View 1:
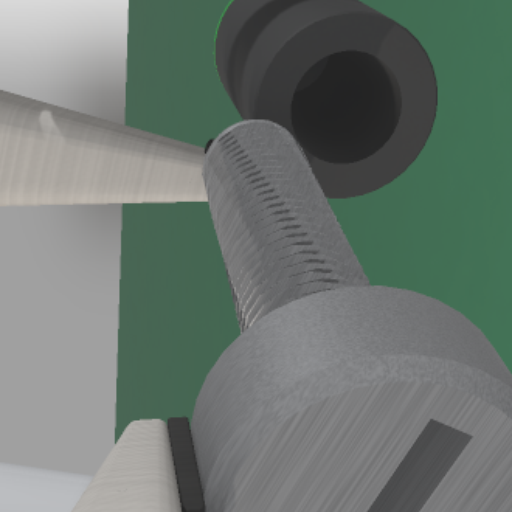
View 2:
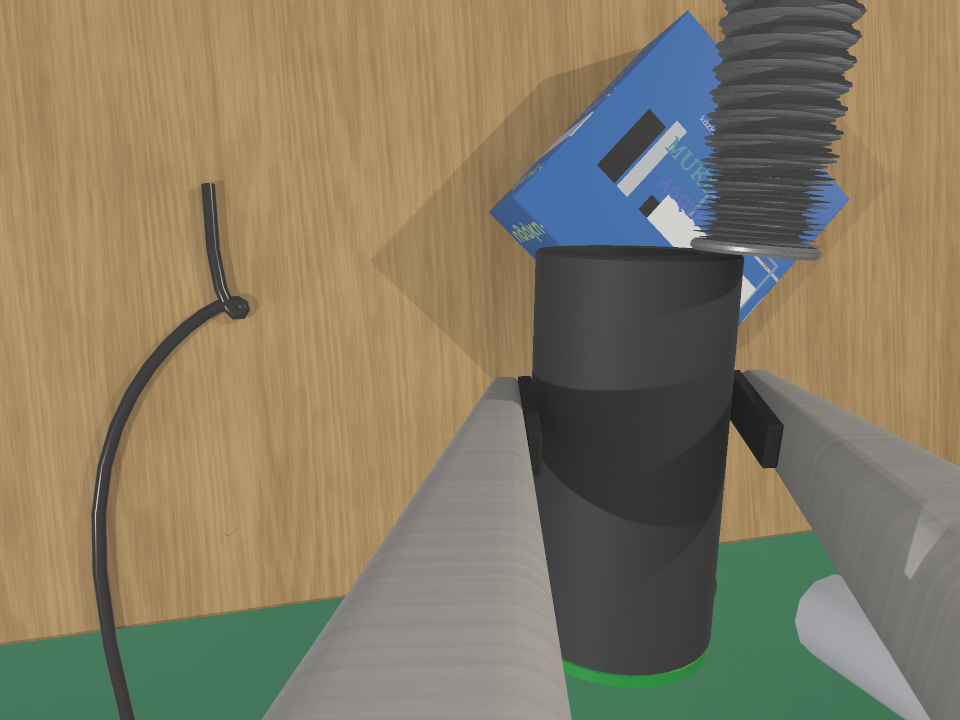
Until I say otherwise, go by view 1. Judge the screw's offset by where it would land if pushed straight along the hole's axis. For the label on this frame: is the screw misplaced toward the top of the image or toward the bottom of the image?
Bottom

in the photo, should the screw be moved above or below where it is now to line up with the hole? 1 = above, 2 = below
1

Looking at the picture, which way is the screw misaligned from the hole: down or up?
Down

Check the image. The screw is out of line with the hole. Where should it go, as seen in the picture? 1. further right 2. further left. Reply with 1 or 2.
1

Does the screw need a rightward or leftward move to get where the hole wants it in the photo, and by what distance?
Rightward, 17.4 mm

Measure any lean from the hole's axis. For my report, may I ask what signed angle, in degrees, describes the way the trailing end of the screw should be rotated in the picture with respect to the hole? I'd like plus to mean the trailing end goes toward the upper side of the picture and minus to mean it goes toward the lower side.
+3.6°
